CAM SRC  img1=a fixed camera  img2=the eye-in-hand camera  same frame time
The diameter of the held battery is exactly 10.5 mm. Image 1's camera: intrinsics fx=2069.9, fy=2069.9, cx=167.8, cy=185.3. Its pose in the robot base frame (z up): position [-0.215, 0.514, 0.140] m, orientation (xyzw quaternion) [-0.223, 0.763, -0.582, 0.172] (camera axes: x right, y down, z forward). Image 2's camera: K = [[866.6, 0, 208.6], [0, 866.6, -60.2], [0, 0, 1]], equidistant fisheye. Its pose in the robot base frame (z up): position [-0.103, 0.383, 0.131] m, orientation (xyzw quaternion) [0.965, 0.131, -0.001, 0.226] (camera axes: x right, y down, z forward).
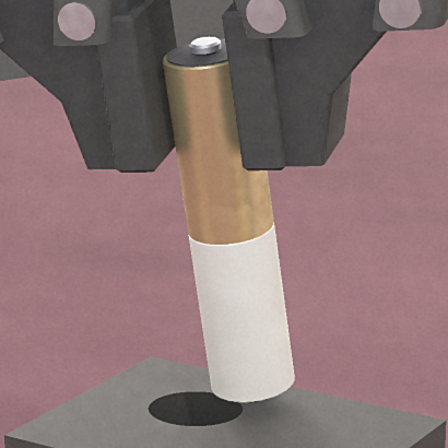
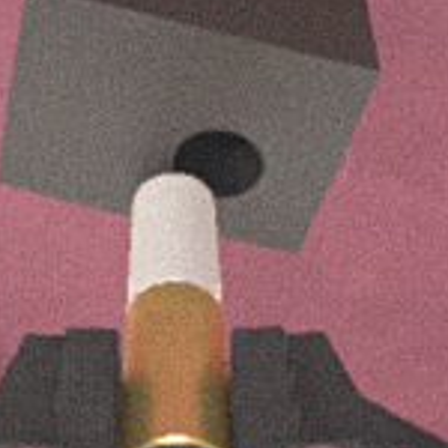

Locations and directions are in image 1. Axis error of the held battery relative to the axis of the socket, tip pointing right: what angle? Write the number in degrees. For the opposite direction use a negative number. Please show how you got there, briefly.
Tip at (253, 384)
30 mm back along its center line: (221, 162)
If it were straight, that would be at (255, 152)
The difference has a component of 33.6 px left
At about 8.3 px/mm, that's 33.6 / 8.3 = 4.0 mm
Its rear end leans asin(4.0 / 30) = 8° that way, so its tip points right
=> 8
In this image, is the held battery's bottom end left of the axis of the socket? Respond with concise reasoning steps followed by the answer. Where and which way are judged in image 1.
Tip at (253, 384), socket at (195, 408)
Gap along the axis ≈ 1.6 mm
Pushed straight in, it lands at (253, 396)
Its miss has a component of 57.5 px right
Scale that way ≈ 8.05 px/mm
Offset = 57.5 / 8.05 = 7.1 mm
=> No
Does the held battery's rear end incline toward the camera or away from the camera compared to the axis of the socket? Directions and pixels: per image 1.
Toward
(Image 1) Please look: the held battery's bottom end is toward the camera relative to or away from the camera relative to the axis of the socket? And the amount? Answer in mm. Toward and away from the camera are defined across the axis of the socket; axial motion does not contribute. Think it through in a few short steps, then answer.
Image 1: tip at (253, 384), socket at (195, 408)
Image 2: tip at (173, 205), socket at (218, 165)
Let g be the gap along the axis, d the offset away from image 1's camera, and s the offset to the right in image 1
s ≈ 7.1 mm
In image 1 it looks 3.0 mm out along the axis: 0.93 g + 0.37 d - 0.01 s = 3.0
In image 2 it looks 5.8 mm out along the axis: 0.65 g + 0.71 d + 0.25 s = 5.8
Solving: g = 1.6 mm, d = 4.2 mm
=> Away, 4.2 mm
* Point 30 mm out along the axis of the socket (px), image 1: (195, 173)
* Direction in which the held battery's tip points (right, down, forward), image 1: [0.14, 0.92, 0.36]
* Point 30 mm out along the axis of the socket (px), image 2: (202, 352)
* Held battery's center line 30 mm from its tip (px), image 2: (175, 369)
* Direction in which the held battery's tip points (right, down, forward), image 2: [-0.04, -0.31, 0.95]
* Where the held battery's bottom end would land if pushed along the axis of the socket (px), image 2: (174, 197)
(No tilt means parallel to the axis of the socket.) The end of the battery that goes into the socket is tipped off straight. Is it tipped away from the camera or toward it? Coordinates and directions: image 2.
away
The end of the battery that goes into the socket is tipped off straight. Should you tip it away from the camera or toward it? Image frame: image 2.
toward
